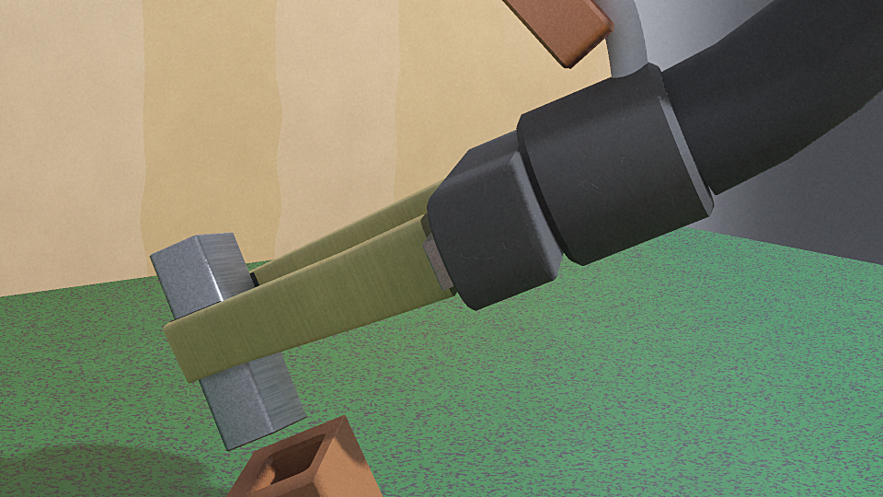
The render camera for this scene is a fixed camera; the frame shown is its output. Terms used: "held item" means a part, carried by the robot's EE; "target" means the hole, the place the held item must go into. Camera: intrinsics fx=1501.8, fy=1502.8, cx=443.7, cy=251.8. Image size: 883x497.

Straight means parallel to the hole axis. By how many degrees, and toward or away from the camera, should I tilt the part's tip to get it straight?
11 degrees, away from the camera.
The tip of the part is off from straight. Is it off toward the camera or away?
toward
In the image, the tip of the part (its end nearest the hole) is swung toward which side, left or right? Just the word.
left
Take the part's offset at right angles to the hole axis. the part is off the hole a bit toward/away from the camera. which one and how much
away, 12.6 mm
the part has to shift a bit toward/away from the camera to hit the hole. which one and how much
toward, 12.6 mm
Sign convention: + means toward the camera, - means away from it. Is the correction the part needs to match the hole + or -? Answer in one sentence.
The correction is +.
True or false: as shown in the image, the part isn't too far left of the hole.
False
